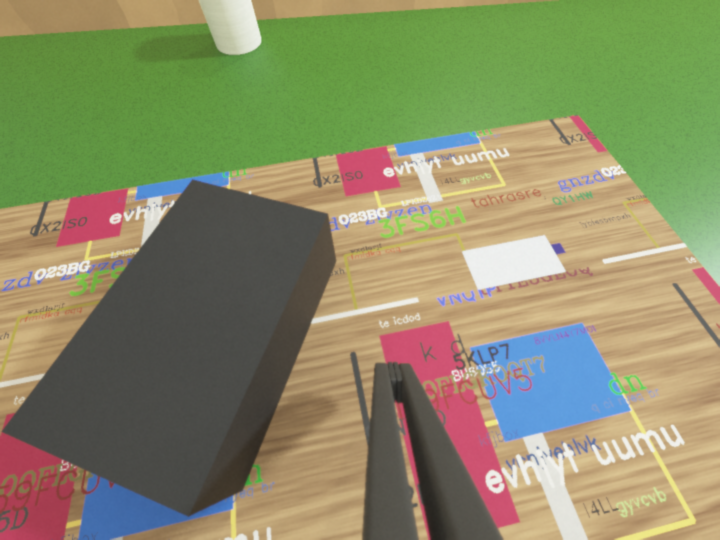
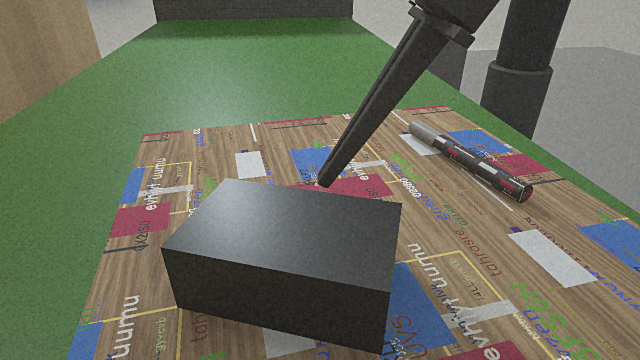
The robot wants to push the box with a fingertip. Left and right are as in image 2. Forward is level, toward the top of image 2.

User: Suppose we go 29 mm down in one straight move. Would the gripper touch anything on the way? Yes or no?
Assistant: Yes
